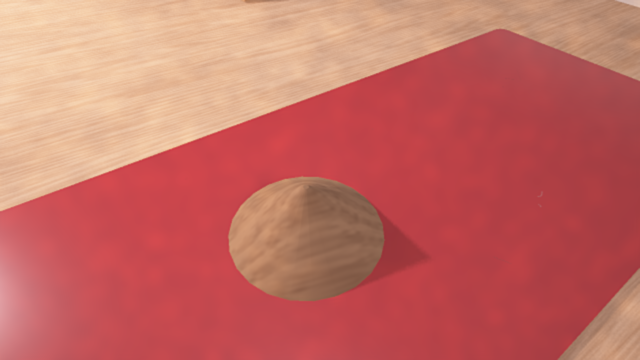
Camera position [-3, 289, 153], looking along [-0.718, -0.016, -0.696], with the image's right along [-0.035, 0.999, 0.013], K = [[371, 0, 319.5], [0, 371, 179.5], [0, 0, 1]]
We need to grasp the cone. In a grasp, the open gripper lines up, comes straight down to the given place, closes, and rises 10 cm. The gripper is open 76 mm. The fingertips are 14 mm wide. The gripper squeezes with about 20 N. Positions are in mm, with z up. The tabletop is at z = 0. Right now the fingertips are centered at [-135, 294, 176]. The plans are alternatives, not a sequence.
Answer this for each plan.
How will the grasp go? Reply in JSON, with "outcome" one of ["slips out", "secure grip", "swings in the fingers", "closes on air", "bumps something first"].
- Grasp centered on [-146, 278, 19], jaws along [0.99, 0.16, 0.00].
{"outcome": "bumps something first"}
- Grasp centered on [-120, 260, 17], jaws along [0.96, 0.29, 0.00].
{"outcome": "slips out"}
